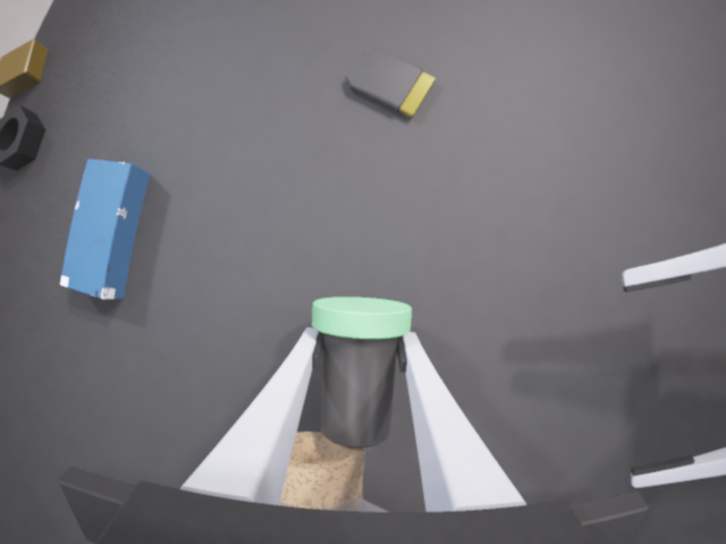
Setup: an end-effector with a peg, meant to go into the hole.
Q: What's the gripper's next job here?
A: Tilt the peg's back end 7° away from the camera, pivoting on its tip. Move the peg 16.9 mm left and 11.3 mm towards the camera. Then push it straight in.
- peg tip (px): (355, 433)
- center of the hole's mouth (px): (314, 448)
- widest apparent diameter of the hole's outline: 74 px
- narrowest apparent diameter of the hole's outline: 28 px
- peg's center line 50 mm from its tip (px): (361, 322)
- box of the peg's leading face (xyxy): [324, 419, 386, 447]
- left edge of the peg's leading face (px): (324, 431)
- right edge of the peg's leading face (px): (386, 433)
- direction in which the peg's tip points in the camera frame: [-0.05, 1.00, 0.07]
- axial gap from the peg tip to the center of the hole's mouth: 3.9 mm
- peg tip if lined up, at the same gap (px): (314, 440)
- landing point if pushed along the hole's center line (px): (354, 441)
